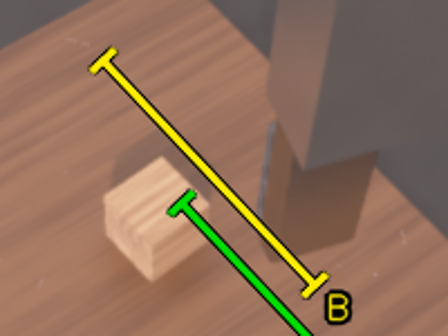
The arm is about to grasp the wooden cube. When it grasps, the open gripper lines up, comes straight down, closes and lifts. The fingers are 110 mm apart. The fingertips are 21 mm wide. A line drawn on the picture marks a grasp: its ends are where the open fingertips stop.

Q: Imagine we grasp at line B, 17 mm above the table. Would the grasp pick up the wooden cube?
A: No
